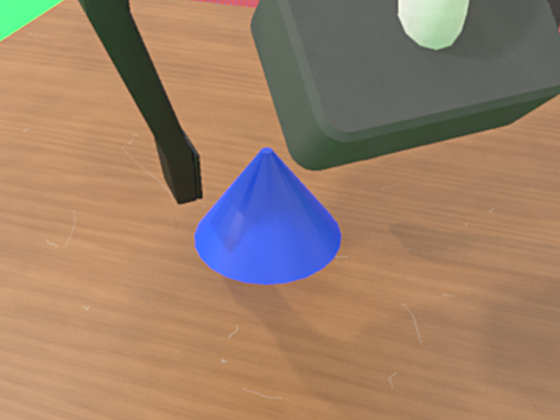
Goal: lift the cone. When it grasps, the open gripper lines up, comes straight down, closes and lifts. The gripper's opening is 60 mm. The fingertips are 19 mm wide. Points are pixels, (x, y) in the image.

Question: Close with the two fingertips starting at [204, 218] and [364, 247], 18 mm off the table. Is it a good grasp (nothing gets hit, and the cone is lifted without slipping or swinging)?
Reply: No
